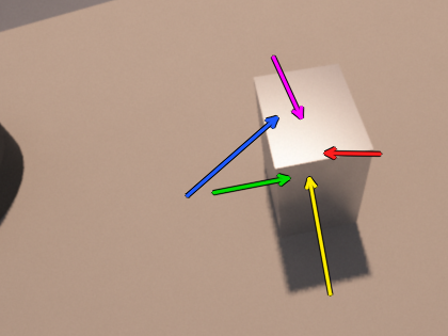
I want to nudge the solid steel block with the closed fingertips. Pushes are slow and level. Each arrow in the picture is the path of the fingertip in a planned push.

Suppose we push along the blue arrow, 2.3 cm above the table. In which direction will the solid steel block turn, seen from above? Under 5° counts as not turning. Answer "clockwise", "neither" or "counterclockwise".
clockwise
